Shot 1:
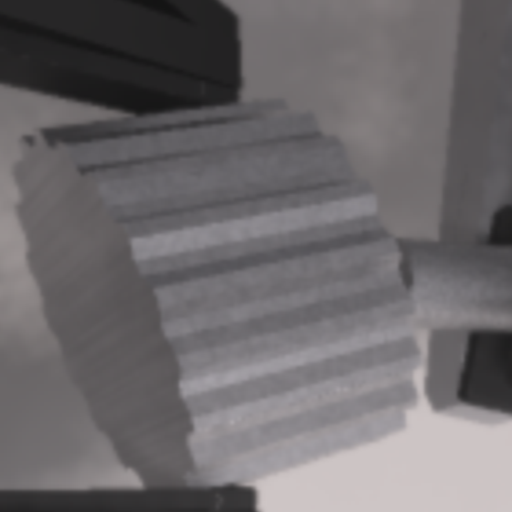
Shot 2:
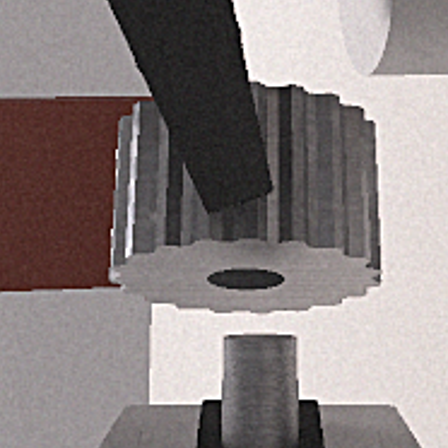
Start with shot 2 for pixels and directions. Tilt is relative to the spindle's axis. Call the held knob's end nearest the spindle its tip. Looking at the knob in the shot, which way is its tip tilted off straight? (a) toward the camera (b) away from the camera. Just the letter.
a
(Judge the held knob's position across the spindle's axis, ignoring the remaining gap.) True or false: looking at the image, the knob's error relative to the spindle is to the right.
False
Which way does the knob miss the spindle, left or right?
left
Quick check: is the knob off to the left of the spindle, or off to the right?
It's off to the left.
